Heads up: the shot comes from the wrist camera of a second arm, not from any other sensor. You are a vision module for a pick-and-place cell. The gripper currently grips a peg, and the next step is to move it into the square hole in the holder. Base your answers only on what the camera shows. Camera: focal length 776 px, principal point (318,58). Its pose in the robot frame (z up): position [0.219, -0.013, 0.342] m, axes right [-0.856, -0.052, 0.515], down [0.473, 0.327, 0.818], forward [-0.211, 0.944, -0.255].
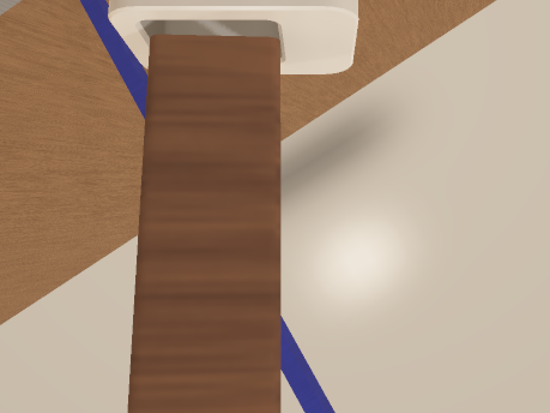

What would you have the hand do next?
Swing the peg's tail end 2° away from the camera, pivoting on its tip. Roll it 6° counterclockwise, as seen from its tail end. Move the peg 1.8 mm toward the camera. Then guide it straight in.

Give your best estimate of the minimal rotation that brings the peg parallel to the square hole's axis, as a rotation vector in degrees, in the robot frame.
[-2, 1, 1]

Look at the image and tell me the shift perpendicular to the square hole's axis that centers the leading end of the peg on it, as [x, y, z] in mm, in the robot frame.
[0.2, -1.9, 0.0]

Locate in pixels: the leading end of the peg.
(216,58)

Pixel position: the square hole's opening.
(215,43)

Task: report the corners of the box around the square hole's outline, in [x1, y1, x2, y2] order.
[136, 21, 282, 63]

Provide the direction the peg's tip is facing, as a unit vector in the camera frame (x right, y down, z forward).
[-0.02, -0.94, 0.34]

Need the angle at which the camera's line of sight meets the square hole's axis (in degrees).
71°

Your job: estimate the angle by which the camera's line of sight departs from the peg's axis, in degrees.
70°

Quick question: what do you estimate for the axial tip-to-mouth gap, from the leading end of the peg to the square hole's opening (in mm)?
2.1 mm

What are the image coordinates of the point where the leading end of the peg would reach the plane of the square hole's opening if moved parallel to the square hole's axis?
(216,47)

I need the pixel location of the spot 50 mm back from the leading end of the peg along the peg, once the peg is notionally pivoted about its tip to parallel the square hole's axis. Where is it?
(204,344)

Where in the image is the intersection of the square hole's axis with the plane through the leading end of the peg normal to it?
(214,54)
